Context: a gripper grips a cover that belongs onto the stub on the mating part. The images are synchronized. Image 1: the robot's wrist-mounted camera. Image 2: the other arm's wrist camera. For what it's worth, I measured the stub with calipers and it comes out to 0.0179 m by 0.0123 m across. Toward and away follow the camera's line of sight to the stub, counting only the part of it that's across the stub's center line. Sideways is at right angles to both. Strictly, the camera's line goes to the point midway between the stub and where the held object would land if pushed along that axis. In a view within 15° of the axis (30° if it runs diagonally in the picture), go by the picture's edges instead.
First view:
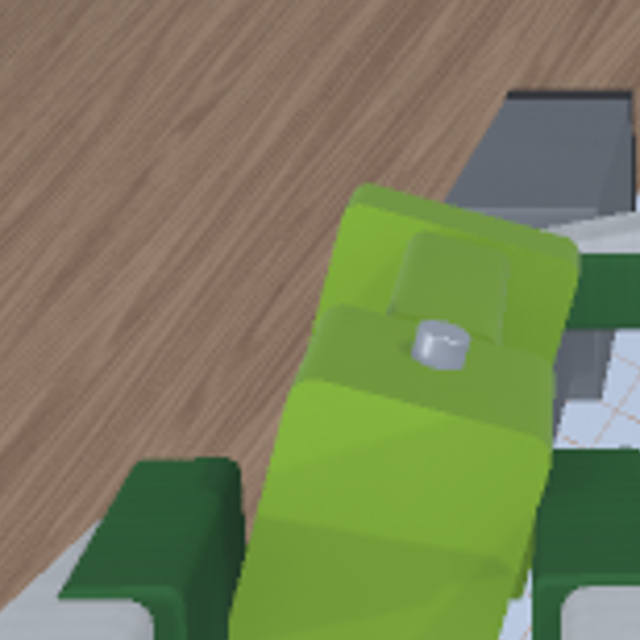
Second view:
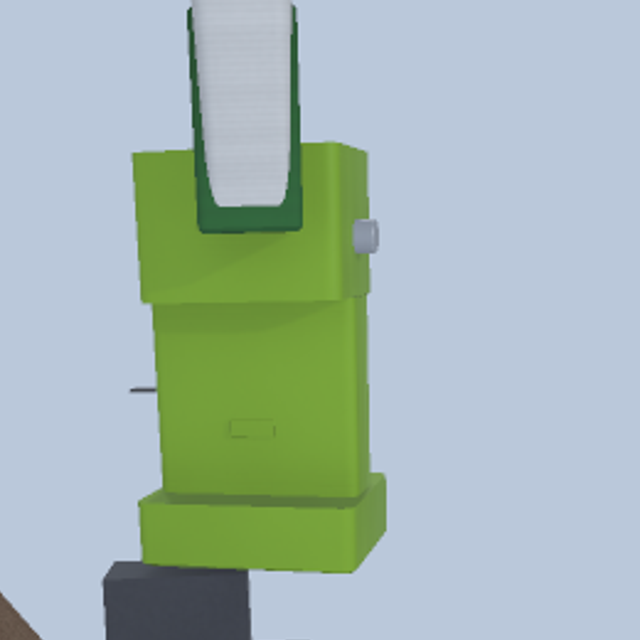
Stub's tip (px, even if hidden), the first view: (466, 451)
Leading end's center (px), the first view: (433, 343)
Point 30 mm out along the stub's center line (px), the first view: (415, 586)
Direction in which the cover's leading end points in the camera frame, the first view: [-0.04, -0.26, 0.96]
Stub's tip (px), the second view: (178, 567)
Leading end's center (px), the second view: (269, 547)
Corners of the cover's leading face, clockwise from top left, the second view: (137, 565), (198, 523), (388, 530), (354, 575)
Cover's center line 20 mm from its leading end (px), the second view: (263, 395)
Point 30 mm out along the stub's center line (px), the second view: (166, 332)
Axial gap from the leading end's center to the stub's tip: 1.7 mm
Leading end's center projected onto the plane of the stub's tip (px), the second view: (269, 560)
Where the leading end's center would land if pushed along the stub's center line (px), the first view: (435, 338)
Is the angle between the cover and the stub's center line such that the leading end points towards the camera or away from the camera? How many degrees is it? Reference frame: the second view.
4.9° away
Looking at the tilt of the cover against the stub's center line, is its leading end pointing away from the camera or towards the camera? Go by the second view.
Away
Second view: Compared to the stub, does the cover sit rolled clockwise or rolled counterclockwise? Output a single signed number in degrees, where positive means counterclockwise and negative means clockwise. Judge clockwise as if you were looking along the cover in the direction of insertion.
-17.1
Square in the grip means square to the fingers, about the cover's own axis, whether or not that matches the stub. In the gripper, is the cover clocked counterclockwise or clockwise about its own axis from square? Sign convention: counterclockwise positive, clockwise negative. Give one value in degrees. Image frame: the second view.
-17.1
